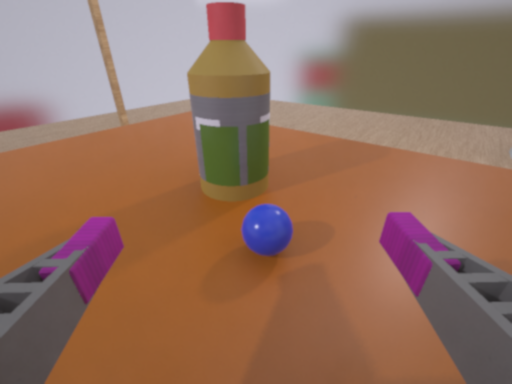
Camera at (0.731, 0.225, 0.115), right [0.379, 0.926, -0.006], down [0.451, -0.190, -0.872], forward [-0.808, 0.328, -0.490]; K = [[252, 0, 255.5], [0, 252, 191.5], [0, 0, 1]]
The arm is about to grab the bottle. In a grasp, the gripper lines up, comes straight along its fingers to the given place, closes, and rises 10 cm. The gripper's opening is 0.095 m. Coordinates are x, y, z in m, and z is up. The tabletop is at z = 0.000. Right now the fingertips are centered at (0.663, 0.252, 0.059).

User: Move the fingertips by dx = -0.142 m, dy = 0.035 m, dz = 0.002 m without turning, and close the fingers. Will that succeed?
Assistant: Yes

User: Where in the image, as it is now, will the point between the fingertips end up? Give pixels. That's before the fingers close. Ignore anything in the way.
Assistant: (230, 124)

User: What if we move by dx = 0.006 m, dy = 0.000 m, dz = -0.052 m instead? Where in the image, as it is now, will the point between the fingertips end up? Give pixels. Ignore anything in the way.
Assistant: (258, 330)

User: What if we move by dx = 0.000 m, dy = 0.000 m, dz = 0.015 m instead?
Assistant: (251, 193)

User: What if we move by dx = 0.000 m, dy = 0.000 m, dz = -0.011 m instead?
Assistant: (252, 253)

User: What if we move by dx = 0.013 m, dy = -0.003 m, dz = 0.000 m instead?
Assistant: (259, 255)
